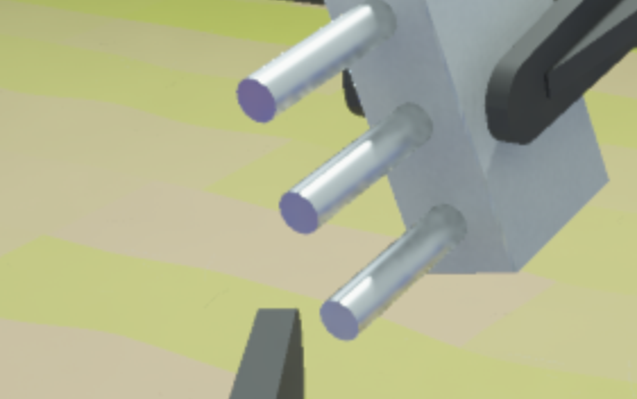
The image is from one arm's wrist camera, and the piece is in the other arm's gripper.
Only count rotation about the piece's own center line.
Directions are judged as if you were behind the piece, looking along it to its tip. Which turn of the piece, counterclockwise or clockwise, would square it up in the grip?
counterclockwise
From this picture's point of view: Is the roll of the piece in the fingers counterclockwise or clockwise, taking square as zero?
counterclockwise
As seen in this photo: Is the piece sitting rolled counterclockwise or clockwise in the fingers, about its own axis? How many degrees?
counterclockwise, 14°
